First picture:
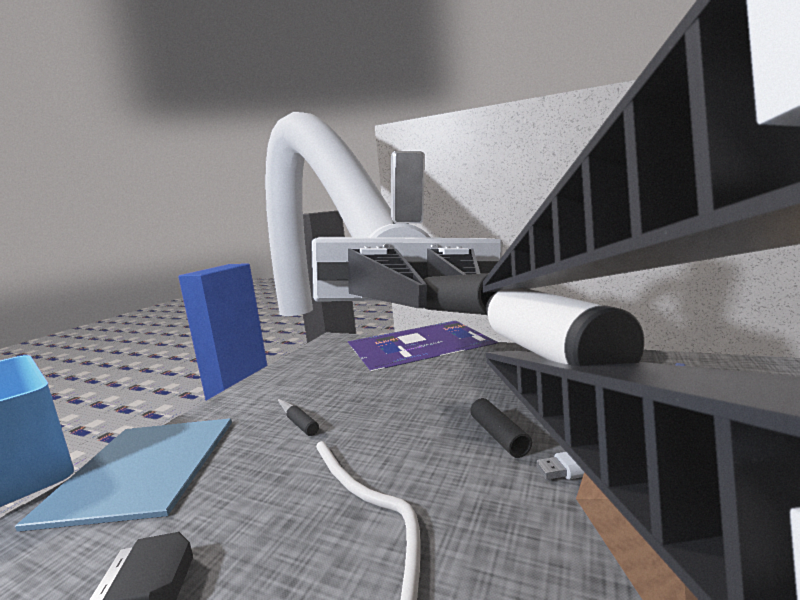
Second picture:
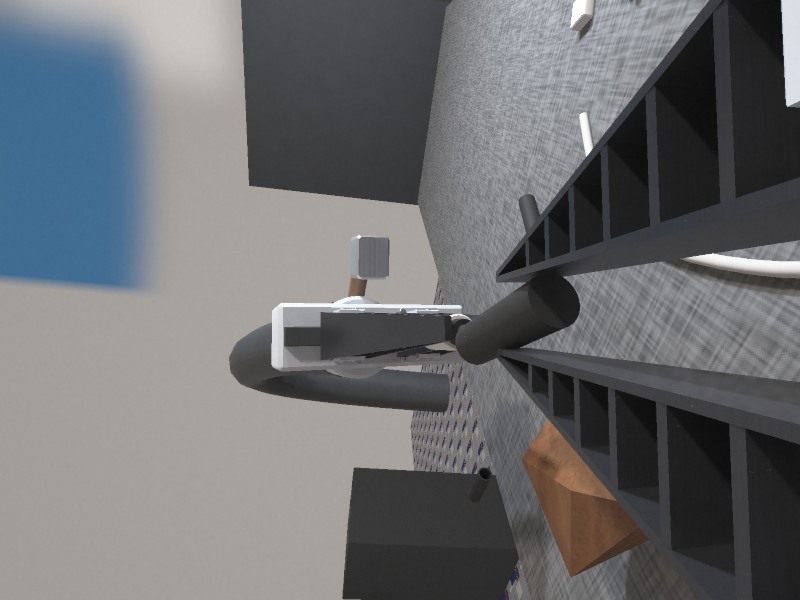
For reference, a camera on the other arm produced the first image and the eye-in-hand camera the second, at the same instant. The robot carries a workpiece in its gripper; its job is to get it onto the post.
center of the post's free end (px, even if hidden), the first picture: (495, 305)
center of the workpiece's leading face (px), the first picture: (495, 294)
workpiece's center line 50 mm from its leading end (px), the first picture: (431, 293)
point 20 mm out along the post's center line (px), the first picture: (474, 298)
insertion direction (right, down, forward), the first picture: [0.18, 0.14, -0.97]
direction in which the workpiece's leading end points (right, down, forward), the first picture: [0.41, 0.03, -0.91]
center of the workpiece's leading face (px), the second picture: (474, 344)
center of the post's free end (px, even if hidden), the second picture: (468, 331)
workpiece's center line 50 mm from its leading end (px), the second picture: (553, 299)
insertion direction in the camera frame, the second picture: [-0.18, 0.10, 0.98]
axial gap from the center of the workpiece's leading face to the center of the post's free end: 12.5 mm
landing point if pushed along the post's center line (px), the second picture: (463, 344)
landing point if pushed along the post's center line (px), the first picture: (509, 298)
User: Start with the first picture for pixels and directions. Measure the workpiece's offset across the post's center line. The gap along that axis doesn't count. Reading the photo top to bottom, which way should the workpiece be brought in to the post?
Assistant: Toward the bottom
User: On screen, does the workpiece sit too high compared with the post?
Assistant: Yes
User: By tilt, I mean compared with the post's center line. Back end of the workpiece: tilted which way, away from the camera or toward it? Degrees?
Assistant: Toward the camera, 11°
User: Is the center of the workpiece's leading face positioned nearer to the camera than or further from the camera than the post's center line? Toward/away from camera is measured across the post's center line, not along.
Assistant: further
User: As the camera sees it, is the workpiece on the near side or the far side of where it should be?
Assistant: the far side
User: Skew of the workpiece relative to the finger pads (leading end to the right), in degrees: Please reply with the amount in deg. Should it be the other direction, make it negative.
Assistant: 17
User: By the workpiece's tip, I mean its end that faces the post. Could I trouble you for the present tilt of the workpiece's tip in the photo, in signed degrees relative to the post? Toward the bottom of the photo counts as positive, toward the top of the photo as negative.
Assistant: -10°
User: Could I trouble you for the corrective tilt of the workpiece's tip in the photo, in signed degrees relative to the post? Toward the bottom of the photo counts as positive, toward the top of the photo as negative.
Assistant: +10°
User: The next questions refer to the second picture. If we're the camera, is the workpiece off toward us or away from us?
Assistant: toward us
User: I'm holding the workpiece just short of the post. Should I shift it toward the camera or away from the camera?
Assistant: I should shift it away from the camera.
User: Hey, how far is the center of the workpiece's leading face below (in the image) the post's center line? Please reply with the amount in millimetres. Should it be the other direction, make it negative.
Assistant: 5.1
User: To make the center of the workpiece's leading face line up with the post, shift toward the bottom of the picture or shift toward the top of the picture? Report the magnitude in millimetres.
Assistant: up, 5.1 mm
